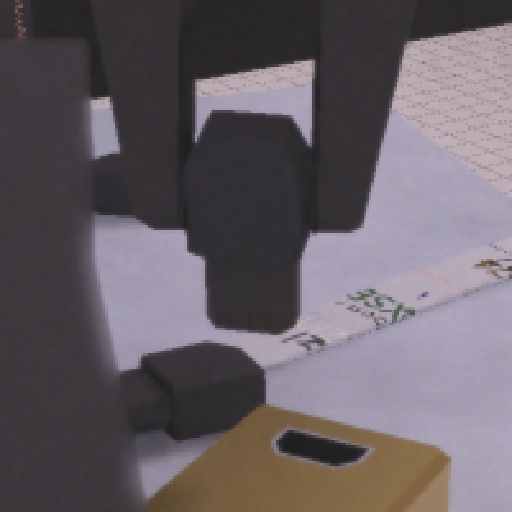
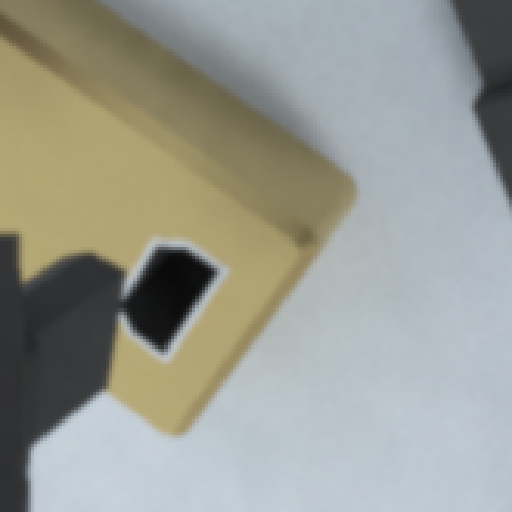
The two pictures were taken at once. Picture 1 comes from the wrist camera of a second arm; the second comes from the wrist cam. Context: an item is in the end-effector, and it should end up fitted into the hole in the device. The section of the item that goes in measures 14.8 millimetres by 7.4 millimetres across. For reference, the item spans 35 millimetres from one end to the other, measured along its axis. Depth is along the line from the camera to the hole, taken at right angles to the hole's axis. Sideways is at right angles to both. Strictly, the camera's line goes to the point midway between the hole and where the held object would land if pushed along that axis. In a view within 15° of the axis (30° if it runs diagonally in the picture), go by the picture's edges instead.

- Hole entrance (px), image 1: (318, 449)
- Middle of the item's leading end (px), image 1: (252, 320)
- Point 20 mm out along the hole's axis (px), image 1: (318, 341)
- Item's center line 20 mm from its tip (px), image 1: (249, 213)
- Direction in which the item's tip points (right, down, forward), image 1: [0.04, 0.79, 0.61]
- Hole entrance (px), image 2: (164, 295)
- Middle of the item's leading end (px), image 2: (88, 313)
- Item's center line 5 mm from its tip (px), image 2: (57, 336)
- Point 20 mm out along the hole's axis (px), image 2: (86, 382)
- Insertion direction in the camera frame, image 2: [0.45, -0.49, 0.75]
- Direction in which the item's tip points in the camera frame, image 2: [0.60, -0.44, 0.66]
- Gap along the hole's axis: 22.8 mm
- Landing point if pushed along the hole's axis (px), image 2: (181, 217)
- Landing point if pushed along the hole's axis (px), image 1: (254, 443)

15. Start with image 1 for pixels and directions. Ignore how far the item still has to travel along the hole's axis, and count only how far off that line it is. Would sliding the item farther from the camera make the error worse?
Yes

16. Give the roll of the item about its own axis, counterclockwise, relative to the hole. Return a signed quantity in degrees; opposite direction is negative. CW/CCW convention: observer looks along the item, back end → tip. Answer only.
16.7

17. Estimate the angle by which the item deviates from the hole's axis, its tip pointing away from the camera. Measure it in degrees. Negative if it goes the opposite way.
10.3

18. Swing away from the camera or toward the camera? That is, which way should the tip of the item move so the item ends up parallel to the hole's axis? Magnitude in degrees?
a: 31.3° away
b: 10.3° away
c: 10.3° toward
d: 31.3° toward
c
